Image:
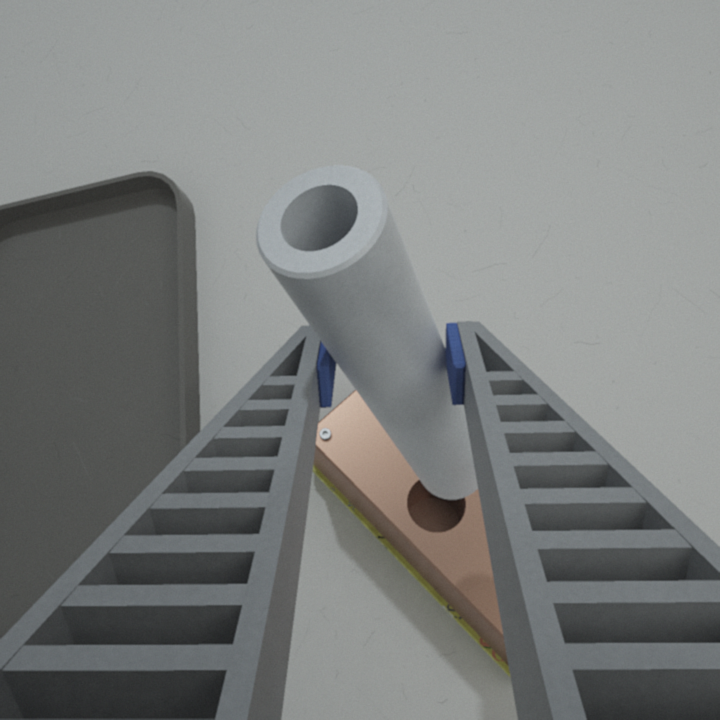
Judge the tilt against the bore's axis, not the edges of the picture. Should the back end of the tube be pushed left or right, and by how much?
Right, 13°

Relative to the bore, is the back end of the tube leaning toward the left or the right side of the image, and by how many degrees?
Toward the left side, 13 degrees

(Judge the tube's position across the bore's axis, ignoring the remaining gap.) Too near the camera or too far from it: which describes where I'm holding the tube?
Too near the camera.

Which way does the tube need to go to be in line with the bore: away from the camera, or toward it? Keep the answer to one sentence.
It needs to go away from the camera.

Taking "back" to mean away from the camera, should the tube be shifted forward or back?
back

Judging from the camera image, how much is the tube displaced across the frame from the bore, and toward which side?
2.4 mm toward the right
